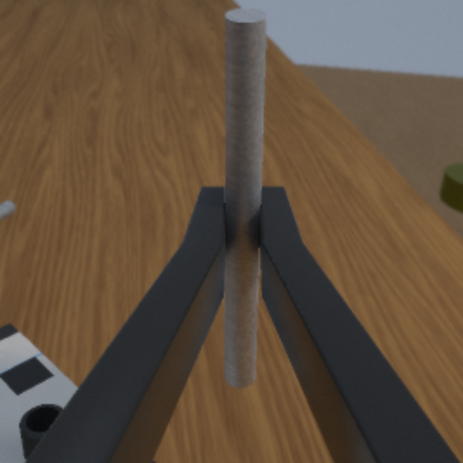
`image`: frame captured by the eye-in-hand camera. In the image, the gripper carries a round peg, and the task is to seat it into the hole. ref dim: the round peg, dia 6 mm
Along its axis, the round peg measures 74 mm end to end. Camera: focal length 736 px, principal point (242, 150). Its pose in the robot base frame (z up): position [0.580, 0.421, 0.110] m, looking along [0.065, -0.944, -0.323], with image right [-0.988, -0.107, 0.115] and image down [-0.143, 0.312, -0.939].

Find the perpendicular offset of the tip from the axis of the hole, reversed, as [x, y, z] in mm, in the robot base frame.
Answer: [36.7, 9.6, -4.6]
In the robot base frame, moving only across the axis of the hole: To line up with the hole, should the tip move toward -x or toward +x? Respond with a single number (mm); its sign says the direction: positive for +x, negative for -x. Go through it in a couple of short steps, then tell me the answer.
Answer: Move to the right ≈ -38.2 mm, along [-0.95, -0.27, 0.12]
Move further from the camera ≈ 0.8 mm, along [0.28, -0.96, 0.08]
x: -38.2 × -0.95 + 0.8 × 0.28 = 36.5 mm
So: 36.5
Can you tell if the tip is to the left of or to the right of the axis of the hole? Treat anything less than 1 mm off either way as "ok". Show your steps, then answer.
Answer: Tip at (240, 376), hole at (43, 419)
Gap along the axis ≈ 6.0 mm
Pushed straight in, it lands at (240, 399)
Its miss has a component of 197.9 px to the right
Scale that way ≈ 5.18 px/mm
Offset = 197.9 / 5.18 = 38.2 mm
So: Right
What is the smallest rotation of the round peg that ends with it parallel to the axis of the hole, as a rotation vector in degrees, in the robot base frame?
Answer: [6, 1, -1]
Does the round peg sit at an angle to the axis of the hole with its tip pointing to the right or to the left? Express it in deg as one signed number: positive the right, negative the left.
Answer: 1
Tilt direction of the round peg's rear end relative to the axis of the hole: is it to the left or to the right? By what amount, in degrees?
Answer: Left, 1°
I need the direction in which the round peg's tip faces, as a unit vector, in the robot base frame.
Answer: [-0.08, -0.21, -0.97]
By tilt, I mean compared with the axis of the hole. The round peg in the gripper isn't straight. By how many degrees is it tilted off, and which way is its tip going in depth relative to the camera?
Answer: 6°, tip away from the camera
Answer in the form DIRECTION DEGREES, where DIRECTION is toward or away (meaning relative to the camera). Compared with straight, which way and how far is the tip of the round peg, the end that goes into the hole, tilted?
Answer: away 6
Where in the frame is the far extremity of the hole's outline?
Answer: (44, 407)
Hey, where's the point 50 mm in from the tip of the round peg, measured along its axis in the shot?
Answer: (243, 157)
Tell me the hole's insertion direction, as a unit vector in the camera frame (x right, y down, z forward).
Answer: [-0.01, 0.91, 0.42]
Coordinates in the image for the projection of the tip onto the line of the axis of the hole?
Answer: (39, 395)
